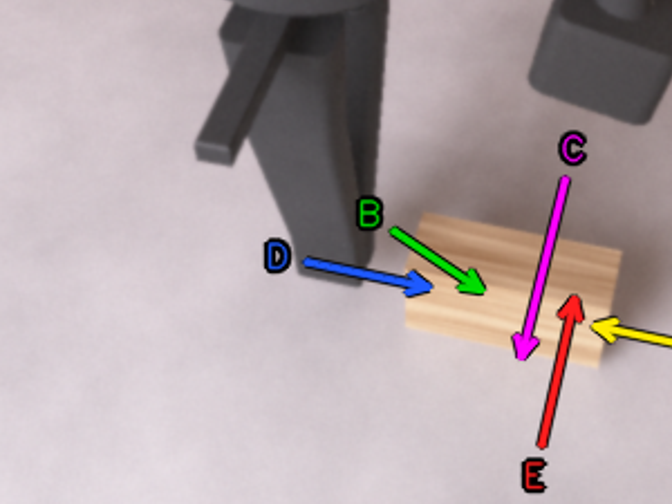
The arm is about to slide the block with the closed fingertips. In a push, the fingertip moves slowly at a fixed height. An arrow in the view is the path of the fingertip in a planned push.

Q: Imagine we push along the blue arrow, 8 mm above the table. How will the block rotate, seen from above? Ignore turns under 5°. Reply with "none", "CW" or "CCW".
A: none
